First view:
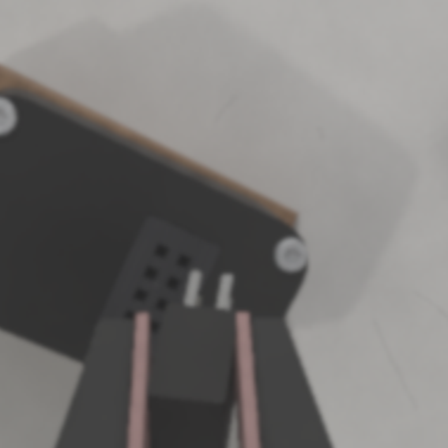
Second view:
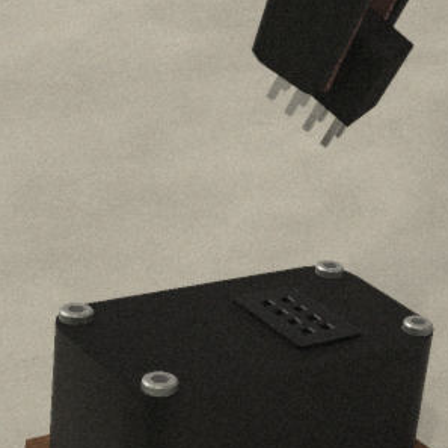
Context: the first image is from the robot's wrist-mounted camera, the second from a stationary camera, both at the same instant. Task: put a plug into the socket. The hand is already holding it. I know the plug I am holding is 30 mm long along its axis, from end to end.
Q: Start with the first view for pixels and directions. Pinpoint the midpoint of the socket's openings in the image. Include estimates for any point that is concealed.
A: (157, 290)

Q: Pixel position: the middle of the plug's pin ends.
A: (210, 311)

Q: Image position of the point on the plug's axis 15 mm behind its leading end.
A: (198, 375)

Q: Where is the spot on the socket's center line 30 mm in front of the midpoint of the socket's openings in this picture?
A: (173, 327)

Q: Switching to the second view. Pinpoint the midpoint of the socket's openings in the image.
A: (296, 314)

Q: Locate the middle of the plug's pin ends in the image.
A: (304, 116)

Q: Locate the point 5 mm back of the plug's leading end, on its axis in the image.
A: (313, 100)

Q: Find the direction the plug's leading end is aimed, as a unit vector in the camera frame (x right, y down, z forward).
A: [-0.51, 0.58, 0.64]

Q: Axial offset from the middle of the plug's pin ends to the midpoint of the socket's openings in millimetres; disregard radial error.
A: 43.7 mm

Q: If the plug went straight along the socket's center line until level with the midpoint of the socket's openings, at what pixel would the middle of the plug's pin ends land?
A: (282, 299)

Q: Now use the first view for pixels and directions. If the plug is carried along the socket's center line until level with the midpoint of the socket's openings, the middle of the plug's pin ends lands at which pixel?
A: (179, 260)

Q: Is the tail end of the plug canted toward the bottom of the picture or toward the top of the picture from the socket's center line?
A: down

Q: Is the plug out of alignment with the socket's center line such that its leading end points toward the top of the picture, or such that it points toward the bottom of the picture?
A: up

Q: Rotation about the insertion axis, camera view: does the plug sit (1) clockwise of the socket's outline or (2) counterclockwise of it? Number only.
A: 2

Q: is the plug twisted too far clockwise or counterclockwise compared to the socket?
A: counterclockwise

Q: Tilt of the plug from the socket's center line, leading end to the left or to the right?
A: right

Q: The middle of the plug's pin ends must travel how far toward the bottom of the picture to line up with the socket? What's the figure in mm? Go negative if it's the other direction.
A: +6.1

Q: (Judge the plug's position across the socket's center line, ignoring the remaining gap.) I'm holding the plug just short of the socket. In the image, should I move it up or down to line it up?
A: down

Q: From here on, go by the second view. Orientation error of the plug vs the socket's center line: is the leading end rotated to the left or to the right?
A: left

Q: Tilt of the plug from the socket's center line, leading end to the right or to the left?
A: left
